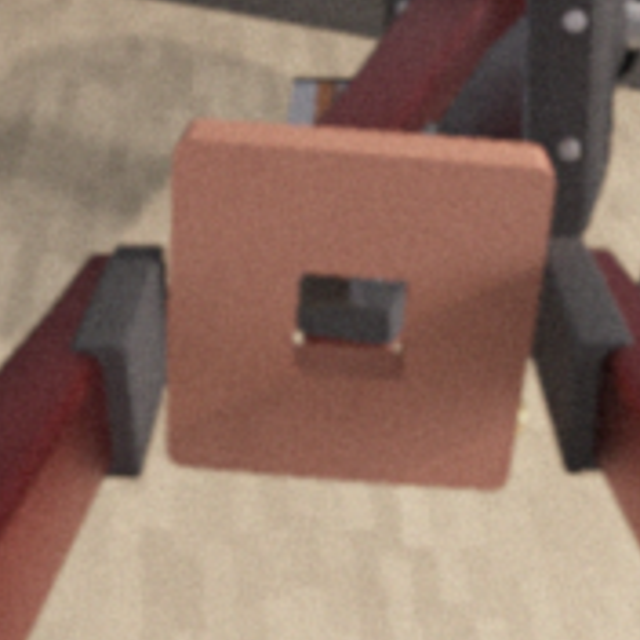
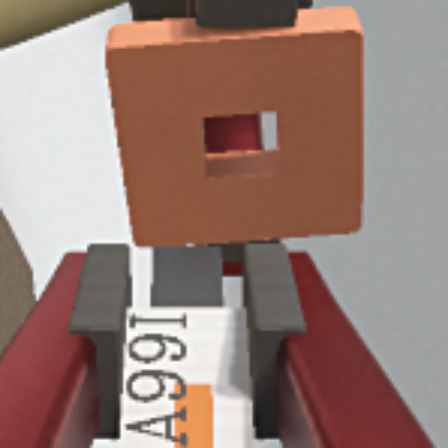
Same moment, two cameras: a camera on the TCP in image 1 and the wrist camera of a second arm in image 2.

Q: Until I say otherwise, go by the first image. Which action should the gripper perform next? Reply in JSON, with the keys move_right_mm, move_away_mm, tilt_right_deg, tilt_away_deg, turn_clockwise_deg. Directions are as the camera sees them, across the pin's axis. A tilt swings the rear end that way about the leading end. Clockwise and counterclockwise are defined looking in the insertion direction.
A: {"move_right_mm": -3.6, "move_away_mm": 10.6, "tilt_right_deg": 1, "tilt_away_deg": 0, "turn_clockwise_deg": -5}
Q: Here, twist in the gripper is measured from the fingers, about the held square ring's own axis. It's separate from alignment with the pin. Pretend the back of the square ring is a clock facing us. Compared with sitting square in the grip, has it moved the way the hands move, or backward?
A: It has moved the way the hands move, 5°.
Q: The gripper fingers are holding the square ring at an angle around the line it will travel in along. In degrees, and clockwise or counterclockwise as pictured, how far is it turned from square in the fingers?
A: 5 degrees, clockwise
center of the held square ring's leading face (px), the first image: (351, 298)
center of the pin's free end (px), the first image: (327, 280)
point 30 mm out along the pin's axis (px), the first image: (324, 367)
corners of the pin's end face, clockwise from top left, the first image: (303, 259), (350, 258), (350, 300), (305, 301)
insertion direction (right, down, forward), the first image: [-0.01, -0.31, 0.95]
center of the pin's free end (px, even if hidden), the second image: (186, 264)
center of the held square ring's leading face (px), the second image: (241, 146)
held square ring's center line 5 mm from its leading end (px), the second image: (240, 132)
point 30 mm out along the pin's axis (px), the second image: (186, 162)
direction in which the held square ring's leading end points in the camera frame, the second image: [0.00, 0.57, -0.82]
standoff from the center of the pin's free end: 29.9 mm
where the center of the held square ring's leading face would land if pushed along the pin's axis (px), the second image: (249, 247)
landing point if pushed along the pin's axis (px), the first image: (350, 218)
